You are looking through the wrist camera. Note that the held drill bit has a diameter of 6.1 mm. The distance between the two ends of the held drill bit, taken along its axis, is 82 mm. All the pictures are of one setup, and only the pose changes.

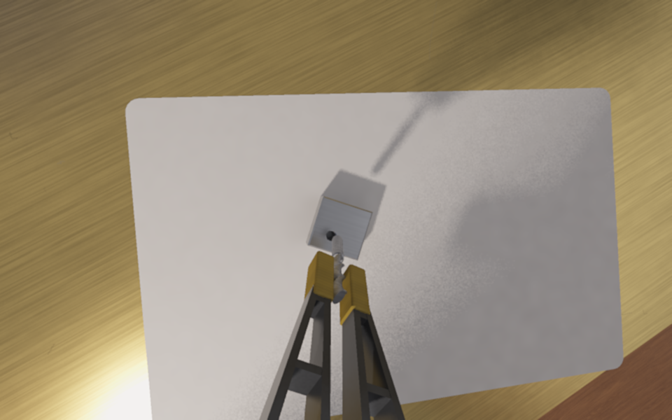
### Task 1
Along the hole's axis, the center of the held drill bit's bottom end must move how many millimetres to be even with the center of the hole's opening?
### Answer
Hard to tell from nearly end-on: roughly 23 to 46 mm. A side view would settle it.

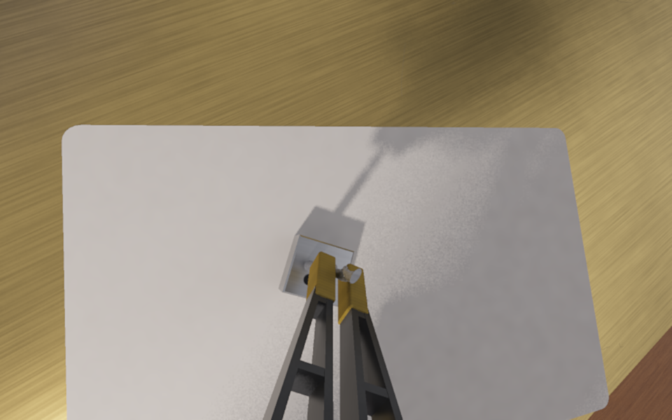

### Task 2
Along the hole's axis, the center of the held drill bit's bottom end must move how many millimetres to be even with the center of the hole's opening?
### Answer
Hard to tell from nearly end-on: roughly 0 to 21 mm. A side view would settle it.

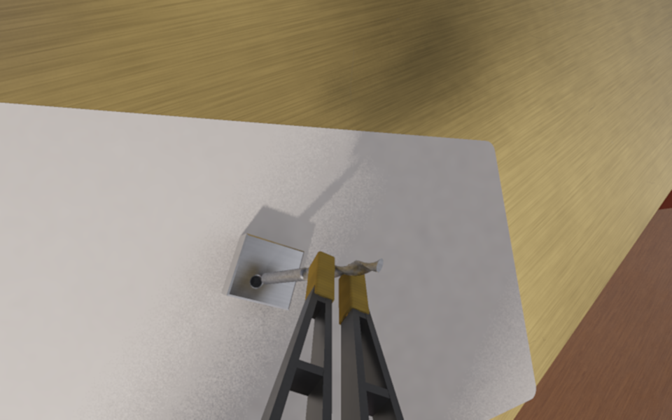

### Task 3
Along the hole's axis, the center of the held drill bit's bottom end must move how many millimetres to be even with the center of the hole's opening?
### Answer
Hard to tell from nearly end-on: roughly 2 to 23 mm. A side view would settle it.

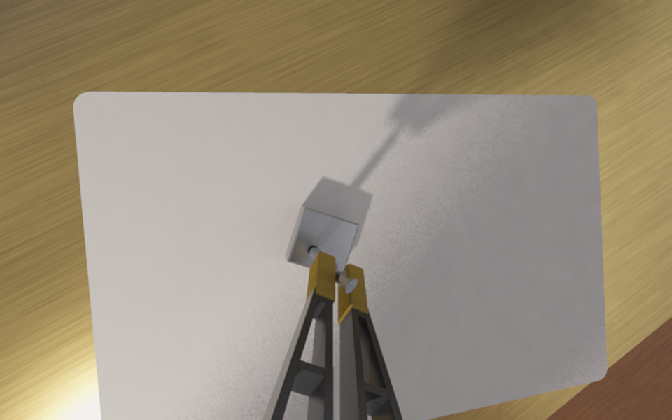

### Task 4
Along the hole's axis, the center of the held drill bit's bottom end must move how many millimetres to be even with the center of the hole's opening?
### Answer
Hard to tell from nearly end-on: roughly 3 to 24 mm. A side view would settle it.

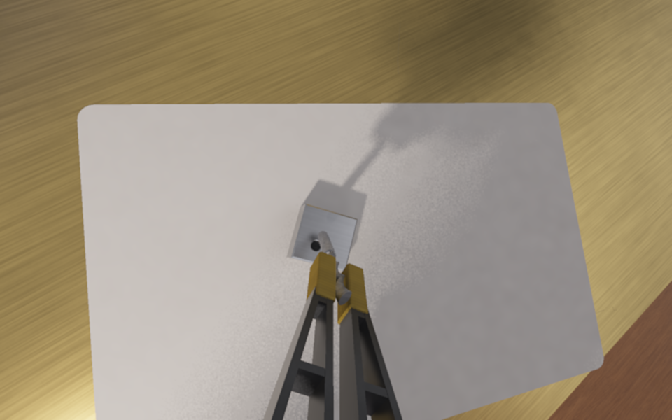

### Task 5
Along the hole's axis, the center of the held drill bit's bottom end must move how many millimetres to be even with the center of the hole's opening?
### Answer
Hard to tell from nearly end-on: roughly 10 to 32 mm. A side view would settle it.

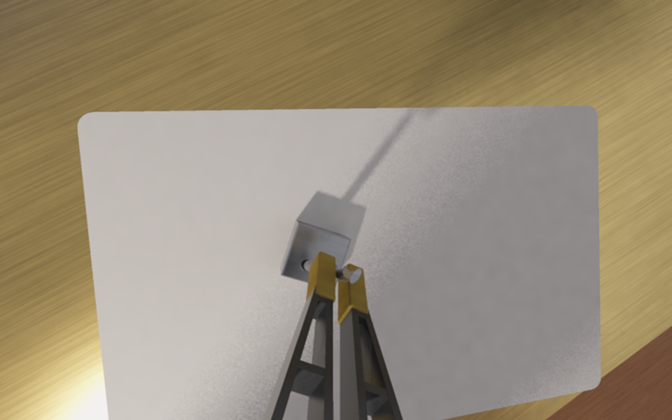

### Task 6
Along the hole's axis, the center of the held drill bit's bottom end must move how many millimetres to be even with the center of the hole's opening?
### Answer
Hard to tell from nearly end-on: roughly 12 to 34 mm. A side view would settle it.

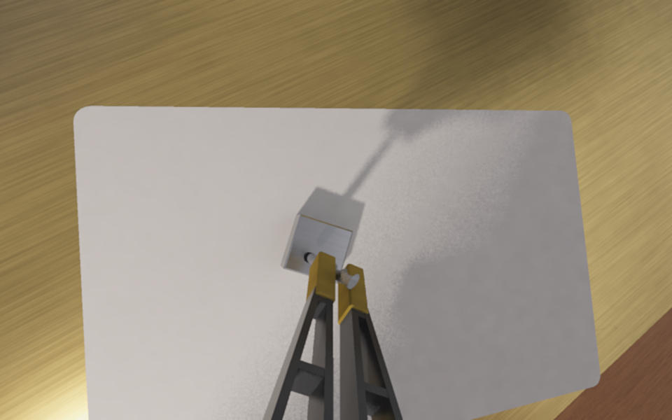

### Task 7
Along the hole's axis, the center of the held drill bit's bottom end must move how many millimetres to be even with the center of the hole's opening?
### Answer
Hard to tell from nearly end-on: roughly 7 to 29 mm. A side view would settle it.

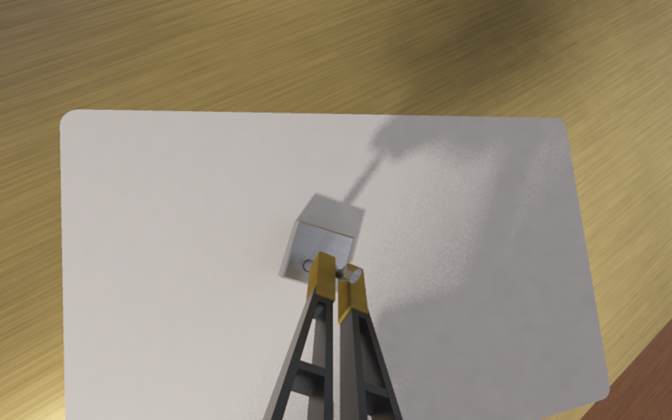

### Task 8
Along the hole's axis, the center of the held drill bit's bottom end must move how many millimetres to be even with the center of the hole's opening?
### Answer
Hard to tell from nearly end-on: roughly 0 to 18 mm. A side view would settle it.
